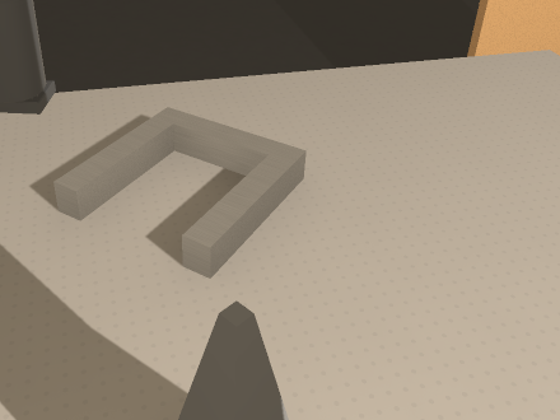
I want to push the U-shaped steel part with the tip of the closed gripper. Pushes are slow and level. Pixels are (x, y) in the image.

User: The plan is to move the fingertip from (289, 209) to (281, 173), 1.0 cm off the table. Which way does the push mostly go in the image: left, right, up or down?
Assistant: up

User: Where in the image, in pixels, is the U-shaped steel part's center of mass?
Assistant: (196, 171)

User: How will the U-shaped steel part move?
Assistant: It slides, and turns counterclockwise by about 15° (seen from above).
